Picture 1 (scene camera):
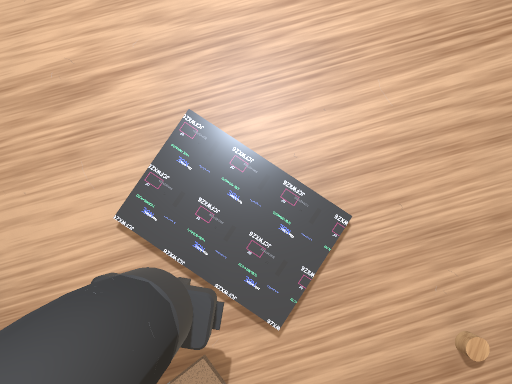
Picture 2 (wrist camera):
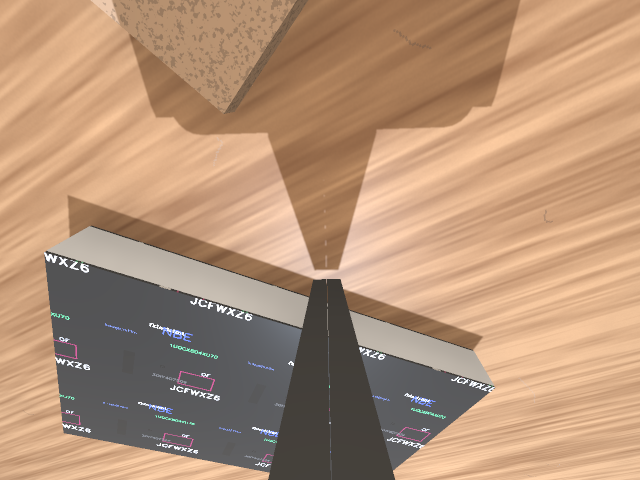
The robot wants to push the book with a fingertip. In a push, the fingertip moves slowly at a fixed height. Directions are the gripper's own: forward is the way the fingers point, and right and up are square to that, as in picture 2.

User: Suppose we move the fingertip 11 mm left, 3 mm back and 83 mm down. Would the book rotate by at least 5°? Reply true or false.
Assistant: true

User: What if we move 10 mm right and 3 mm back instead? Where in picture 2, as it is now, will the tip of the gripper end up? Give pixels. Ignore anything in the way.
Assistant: (350, 295)

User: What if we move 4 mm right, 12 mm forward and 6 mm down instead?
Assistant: (335, 283)
